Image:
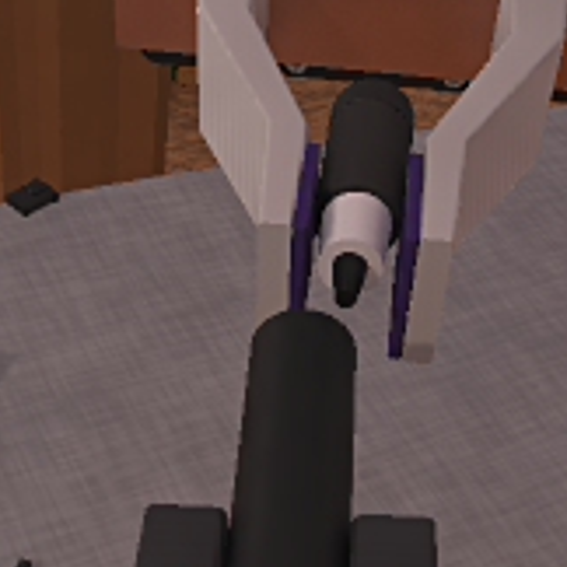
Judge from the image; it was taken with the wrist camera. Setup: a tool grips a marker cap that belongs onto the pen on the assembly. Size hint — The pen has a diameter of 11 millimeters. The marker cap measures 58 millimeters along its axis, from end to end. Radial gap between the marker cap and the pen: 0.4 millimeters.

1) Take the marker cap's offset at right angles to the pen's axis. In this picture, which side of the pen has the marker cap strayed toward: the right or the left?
It has strayed toward the left.
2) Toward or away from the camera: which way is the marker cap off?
Away from the camera
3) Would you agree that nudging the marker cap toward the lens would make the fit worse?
No
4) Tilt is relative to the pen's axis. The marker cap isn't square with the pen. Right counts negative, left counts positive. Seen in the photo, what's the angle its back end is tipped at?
-4°
